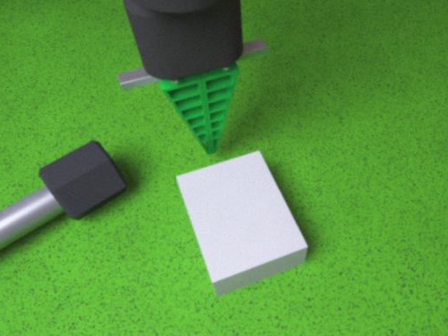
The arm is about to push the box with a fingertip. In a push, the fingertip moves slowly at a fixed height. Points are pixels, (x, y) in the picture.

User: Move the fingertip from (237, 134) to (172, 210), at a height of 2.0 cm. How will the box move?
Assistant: It slides, and turns counterclockwise by about 25° (seen from above).
